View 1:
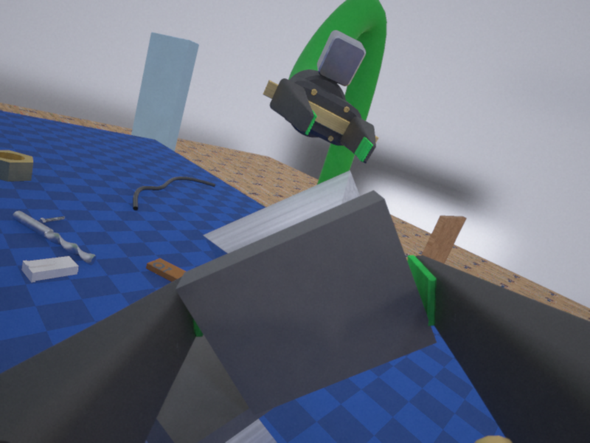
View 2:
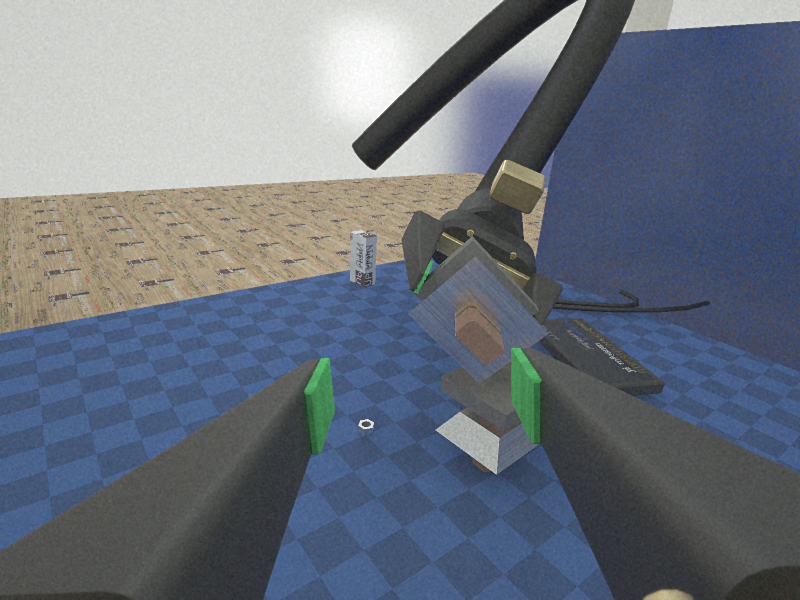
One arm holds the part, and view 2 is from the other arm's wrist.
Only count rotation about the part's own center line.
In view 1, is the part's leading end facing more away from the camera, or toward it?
Away

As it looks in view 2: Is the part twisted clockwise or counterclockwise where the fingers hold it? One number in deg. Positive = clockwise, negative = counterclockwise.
20

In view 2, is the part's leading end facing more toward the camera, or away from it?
Toward

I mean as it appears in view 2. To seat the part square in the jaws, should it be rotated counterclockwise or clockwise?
Counterclockwise
